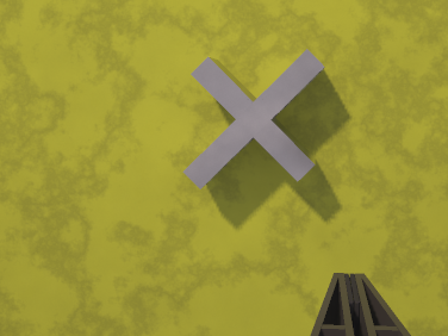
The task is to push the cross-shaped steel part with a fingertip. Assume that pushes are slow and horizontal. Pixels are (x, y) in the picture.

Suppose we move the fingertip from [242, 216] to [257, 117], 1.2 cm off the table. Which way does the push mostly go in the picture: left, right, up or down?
up

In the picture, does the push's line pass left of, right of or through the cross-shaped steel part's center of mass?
Through it

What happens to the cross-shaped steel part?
It slides along with almost no turn.
